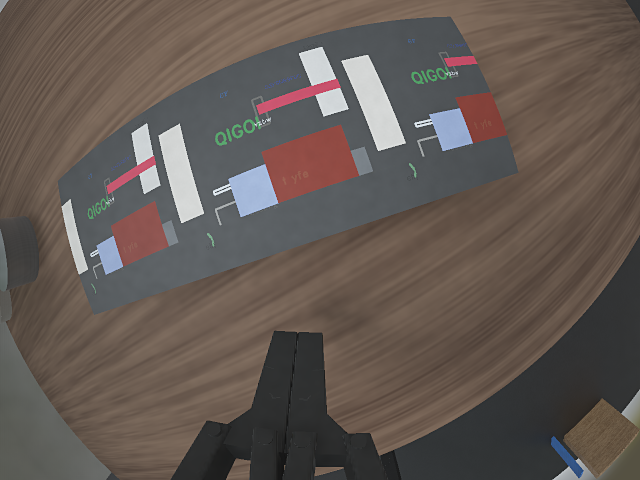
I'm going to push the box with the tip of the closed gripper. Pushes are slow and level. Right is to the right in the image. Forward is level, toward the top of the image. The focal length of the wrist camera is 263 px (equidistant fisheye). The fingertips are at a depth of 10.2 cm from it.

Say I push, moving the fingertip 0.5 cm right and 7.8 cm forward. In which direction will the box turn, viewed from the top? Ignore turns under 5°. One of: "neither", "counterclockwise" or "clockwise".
counterclockwise
